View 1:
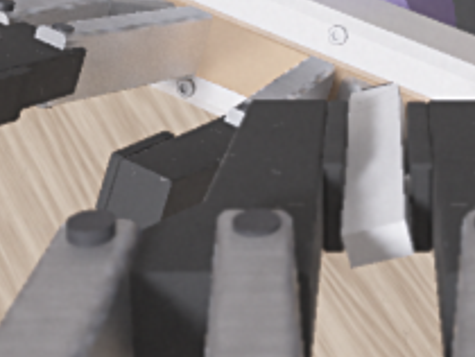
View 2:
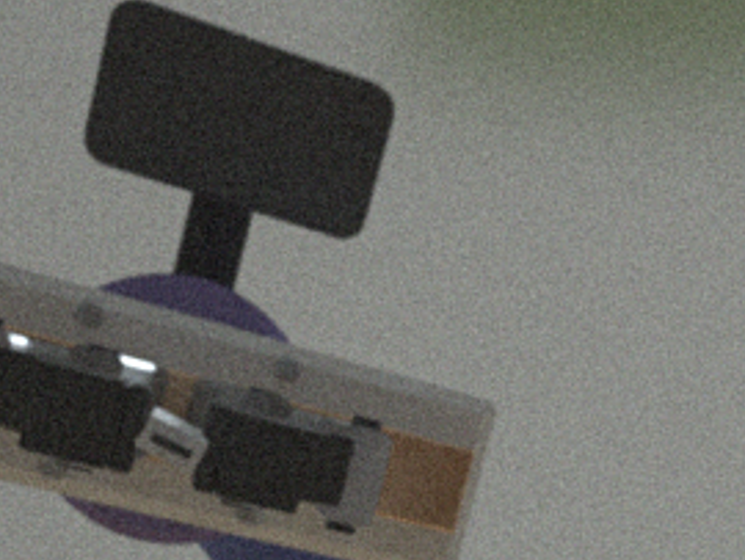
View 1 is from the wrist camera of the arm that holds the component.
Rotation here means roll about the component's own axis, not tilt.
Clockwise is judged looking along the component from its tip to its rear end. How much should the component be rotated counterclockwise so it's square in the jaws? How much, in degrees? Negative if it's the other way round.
14

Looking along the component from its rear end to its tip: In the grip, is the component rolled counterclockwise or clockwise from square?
Counterclockwise

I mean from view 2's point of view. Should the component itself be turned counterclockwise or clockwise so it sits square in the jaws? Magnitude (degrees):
14° counterclockwise
